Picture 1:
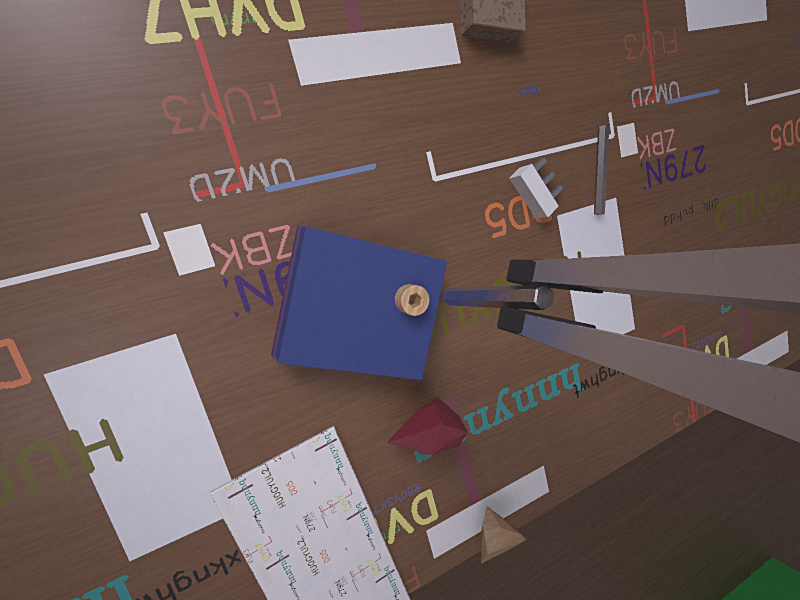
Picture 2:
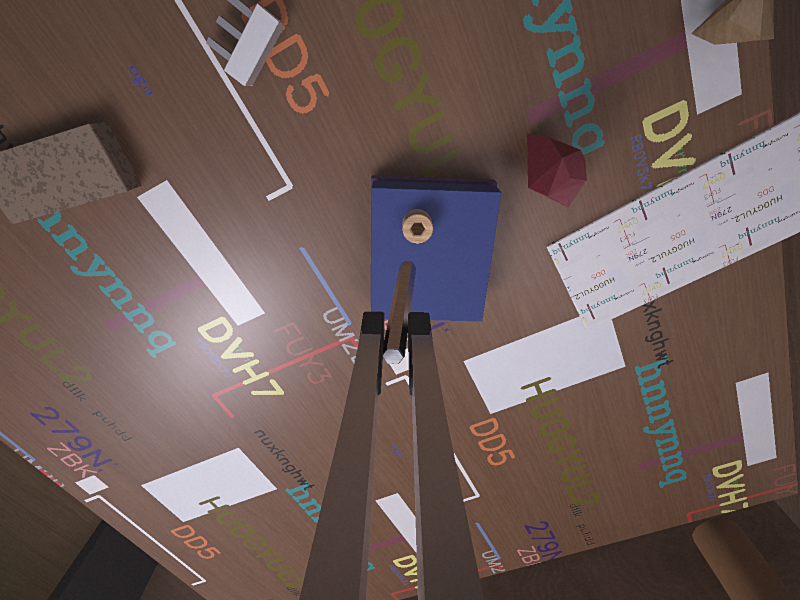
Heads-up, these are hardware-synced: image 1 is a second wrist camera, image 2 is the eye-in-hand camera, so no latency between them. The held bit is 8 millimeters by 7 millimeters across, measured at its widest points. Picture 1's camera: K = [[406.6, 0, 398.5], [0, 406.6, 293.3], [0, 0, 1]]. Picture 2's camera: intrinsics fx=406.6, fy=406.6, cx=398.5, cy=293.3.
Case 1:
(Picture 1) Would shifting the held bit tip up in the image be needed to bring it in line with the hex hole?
no
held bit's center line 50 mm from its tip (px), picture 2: (397, 327)
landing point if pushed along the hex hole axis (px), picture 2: (406, 236)
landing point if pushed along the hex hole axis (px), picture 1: (411, 288)
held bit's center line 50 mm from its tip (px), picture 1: (513, 297)
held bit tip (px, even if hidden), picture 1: (449, 296)

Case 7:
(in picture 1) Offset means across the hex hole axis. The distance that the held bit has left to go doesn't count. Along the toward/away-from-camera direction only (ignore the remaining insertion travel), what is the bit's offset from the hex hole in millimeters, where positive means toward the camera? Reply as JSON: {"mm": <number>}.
{"mm": 4.6}

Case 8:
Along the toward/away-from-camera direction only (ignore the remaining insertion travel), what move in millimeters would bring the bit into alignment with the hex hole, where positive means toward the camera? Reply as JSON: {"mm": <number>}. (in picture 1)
{"mm": -4.6}
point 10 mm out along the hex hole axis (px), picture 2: (418, 234)

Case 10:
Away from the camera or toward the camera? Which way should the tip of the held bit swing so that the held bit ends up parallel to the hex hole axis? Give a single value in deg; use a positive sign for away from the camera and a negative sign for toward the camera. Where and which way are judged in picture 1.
-4

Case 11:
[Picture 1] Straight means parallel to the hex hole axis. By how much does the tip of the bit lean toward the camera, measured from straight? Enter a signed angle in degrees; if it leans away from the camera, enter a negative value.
-4°

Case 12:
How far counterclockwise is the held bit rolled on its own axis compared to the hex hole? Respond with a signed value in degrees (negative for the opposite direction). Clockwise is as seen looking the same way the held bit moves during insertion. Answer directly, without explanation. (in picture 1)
1
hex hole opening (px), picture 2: (417, 229)

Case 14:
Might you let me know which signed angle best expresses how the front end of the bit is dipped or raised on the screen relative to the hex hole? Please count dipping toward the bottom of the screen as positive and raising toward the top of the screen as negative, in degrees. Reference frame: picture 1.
+5°
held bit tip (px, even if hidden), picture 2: (407, 267)
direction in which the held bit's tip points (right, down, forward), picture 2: [0.09, -0.51, 0.86]
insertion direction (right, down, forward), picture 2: [0.00, -0.46, 0.89]
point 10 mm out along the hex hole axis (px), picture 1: (423, 302)
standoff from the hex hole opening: 44.8 mm
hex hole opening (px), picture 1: (415, 300)
